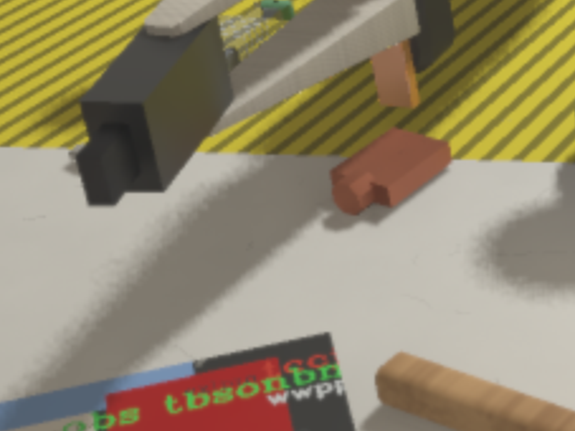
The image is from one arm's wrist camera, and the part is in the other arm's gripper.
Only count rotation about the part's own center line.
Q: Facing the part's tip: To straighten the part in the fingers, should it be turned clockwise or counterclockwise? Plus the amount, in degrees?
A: 3° counterclockwise

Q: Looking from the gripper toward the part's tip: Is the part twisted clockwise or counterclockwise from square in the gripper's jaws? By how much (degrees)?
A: 3° counterclockwise
